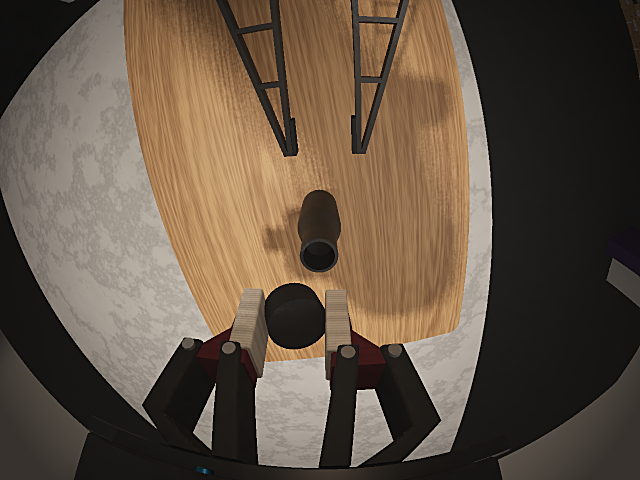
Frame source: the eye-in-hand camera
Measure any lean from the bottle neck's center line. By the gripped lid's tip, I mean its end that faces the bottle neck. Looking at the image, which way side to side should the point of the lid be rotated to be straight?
Right
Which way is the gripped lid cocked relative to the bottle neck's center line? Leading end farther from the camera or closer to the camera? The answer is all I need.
Farther
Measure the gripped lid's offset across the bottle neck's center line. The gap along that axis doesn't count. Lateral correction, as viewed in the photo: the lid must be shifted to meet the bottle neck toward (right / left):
Right
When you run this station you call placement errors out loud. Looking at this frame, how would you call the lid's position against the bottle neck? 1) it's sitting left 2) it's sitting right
1
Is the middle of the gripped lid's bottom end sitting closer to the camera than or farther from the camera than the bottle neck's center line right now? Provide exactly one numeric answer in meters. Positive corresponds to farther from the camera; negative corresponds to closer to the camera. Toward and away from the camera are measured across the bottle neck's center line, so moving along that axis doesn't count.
+0.0095
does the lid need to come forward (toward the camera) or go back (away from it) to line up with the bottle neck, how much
forward, 9.5 mm
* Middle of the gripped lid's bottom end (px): (291, 307)
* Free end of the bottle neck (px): (319, 256)
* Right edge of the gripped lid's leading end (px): (318, 305)
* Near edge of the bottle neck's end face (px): (320, 239)
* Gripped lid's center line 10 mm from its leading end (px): (296, 320)
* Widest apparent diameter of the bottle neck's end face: 37 px
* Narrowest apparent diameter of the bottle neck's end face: 33 px
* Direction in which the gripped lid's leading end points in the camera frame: [-0.30, -0.29, 0.91]
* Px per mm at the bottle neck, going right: 1.9
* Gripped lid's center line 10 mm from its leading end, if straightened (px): (289, 322)
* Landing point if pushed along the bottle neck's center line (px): (297, 270)
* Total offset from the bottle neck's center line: 0.0144 m
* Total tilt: 18°
